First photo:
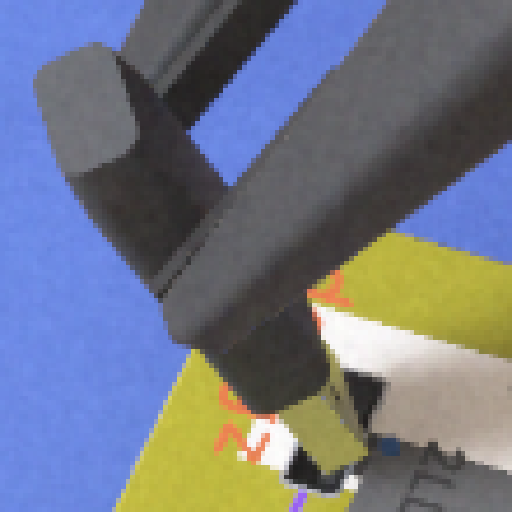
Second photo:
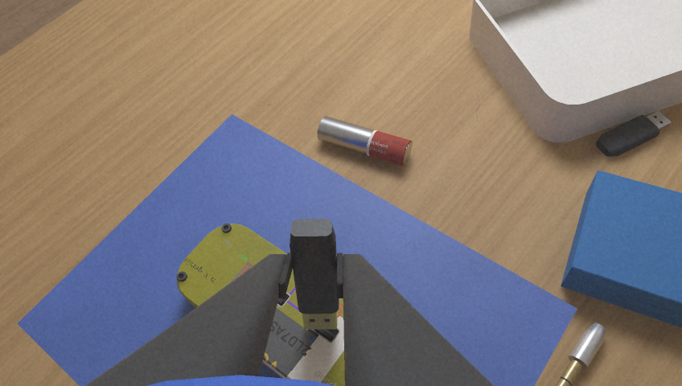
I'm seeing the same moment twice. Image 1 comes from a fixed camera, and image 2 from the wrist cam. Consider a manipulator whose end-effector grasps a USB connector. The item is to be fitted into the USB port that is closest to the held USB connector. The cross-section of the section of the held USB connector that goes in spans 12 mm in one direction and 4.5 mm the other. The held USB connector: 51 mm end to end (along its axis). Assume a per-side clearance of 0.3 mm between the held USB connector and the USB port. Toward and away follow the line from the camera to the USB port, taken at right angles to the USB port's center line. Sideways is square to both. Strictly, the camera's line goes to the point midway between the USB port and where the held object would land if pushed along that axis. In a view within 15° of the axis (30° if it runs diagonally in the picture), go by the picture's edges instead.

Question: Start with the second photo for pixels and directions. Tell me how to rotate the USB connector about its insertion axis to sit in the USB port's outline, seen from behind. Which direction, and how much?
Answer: Clockwise, 37.8 degrees
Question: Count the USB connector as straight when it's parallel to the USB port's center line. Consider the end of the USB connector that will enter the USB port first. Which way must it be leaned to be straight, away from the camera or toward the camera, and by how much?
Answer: Away from the camera, 12.2°
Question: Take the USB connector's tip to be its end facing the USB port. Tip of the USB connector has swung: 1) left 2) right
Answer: 1
